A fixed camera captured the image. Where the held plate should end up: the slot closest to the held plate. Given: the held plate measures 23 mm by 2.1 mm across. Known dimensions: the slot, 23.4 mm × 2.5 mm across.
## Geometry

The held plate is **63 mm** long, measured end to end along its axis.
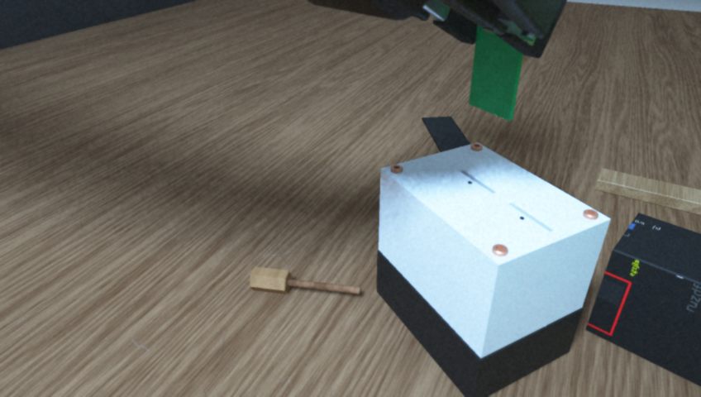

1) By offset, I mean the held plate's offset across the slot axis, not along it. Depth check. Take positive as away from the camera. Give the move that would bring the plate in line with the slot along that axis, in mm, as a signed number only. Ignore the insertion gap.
-2
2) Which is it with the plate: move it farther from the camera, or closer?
Move it closer to the camera, 2 mm.
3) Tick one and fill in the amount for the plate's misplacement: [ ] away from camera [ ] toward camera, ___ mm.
Away from camera, 2 mm
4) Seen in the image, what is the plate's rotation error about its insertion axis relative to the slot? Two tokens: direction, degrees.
anticlockwise 6
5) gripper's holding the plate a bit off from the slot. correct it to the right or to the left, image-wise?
to the left
